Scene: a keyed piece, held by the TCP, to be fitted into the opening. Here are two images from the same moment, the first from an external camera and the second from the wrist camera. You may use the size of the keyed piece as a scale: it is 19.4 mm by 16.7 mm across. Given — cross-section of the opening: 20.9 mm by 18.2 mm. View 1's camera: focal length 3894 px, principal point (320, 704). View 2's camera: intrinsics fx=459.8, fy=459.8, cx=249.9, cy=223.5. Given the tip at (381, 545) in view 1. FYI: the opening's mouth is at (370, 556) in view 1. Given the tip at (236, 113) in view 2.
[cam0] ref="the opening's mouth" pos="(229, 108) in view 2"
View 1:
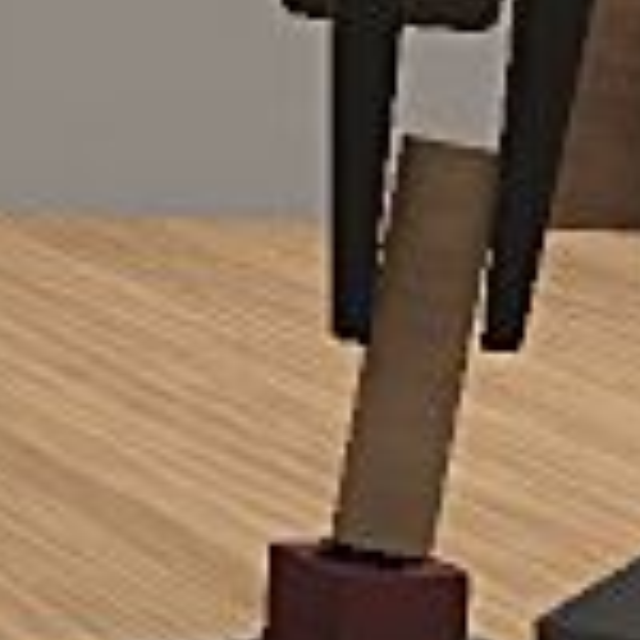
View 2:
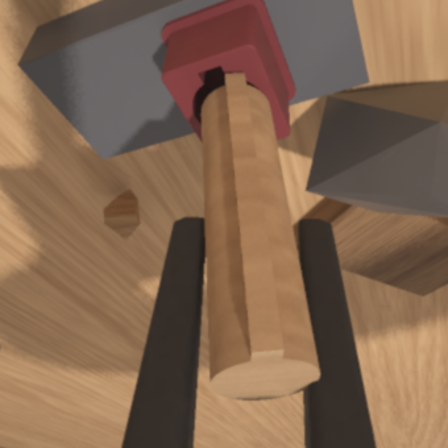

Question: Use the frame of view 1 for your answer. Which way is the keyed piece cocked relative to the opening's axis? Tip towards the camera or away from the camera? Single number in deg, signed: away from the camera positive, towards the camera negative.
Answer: -4
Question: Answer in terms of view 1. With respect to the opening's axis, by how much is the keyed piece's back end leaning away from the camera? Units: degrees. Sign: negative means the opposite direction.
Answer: 4
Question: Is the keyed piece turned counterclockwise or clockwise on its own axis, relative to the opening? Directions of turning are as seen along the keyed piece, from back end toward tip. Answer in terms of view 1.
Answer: Clockwise
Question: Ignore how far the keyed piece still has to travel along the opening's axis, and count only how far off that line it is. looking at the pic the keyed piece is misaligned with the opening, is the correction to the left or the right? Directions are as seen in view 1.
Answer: to the left
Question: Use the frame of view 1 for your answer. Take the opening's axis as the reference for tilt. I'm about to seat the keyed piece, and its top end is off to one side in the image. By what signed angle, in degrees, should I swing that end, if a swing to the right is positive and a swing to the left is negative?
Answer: -5°
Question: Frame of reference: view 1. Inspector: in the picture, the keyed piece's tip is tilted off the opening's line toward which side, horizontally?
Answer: Left
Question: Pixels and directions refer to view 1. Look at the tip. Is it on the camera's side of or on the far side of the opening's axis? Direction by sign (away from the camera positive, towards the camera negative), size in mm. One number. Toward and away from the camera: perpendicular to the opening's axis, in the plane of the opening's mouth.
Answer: 0.2
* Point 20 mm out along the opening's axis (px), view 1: (380, 434)
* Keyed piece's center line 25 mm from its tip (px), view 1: (408, 392)
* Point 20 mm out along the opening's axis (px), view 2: (225, 168)
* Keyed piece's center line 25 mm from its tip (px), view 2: (244, 189)
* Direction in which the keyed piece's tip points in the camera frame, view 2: [-0.09, -0.77, 0.63]
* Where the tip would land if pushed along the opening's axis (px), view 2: (236, 108)
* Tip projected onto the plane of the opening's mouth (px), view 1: (380, 557)
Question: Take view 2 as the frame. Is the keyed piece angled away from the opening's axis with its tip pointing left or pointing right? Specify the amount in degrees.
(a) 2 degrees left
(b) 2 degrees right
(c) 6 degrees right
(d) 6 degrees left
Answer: d
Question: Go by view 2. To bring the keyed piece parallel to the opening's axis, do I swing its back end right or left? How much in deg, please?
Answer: 6 degrees left
